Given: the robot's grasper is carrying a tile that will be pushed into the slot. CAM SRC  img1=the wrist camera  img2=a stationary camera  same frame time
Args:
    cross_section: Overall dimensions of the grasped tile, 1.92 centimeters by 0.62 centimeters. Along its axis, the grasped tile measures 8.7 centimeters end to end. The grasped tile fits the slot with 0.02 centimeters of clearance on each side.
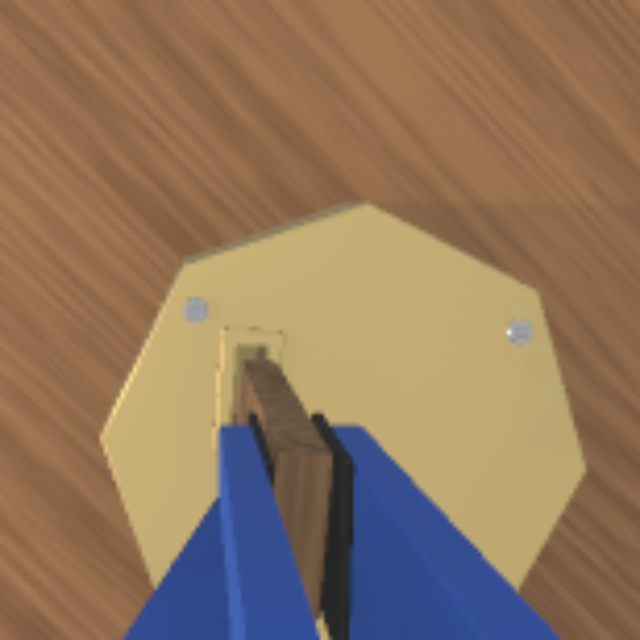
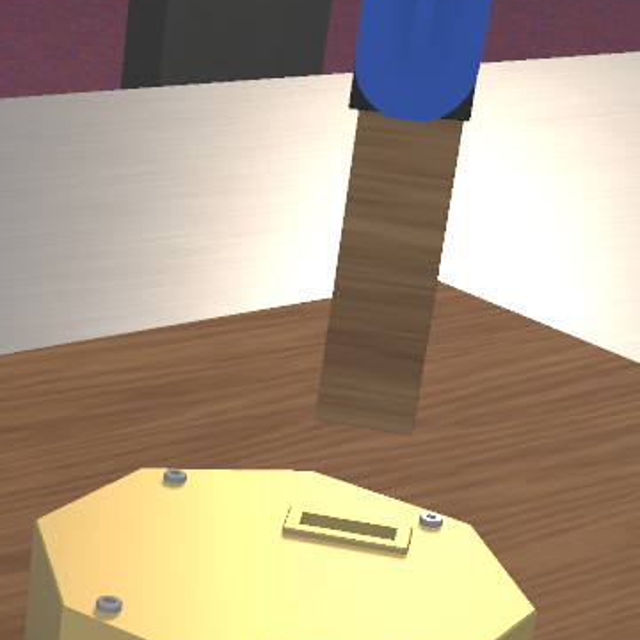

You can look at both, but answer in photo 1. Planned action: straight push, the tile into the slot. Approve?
Yes. It's lined up and straight, so push it straight in.
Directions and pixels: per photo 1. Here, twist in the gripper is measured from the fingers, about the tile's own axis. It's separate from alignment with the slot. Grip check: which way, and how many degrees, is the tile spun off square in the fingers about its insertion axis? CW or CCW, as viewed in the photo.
CW 4°
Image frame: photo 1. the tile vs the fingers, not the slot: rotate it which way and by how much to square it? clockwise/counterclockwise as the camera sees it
counterclockwise, 4°
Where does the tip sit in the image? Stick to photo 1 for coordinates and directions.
[254, 412]
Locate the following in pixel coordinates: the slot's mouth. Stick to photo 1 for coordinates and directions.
[248, 393]
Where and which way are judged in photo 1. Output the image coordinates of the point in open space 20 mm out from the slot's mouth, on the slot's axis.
[254, 409]
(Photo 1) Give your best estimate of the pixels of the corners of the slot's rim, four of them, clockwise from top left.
[236, 343], [268, 346], [261, 442], [228, 440]
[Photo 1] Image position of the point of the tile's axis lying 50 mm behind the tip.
[275, 469]
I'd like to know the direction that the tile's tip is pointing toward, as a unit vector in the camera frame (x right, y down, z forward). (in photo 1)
[0.00, -0.21, 0.98]
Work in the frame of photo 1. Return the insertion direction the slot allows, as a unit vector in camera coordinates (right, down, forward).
[0.00, -0.21, 0.98]
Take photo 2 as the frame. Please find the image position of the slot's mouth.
[348, 525]
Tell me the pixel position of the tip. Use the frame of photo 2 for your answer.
[364, 422]
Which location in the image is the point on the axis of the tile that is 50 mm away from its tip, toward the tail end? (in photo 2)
[401, 181]
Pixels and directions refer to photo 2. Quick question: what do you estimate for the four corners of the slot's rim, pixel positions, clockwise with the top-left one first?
[302, 511], [397, 527], [394, 540], [298, 523]
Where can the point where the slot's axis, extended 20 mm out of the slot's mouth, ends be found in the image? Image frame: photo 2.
[362, 436]
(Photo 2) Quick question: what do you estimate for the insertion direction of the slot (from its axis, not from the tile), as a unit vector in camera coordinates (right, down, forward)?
[-0.05, 0.91, 0.41]
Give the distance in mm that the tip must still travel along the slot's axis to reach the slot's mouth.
22.9 mm
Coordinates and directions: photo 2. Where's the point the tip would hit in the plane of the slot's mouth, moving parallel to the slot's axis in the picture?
[348, 525]
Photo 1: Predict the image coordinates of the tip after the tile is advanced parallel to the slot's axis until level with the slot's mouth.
[248, 393]
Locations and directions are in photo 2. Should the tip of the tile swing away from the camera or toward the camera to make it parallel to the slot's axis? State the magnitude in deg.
0°
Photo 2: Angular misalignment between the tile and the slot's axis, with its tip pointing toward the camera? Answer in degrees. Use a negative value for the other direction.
0
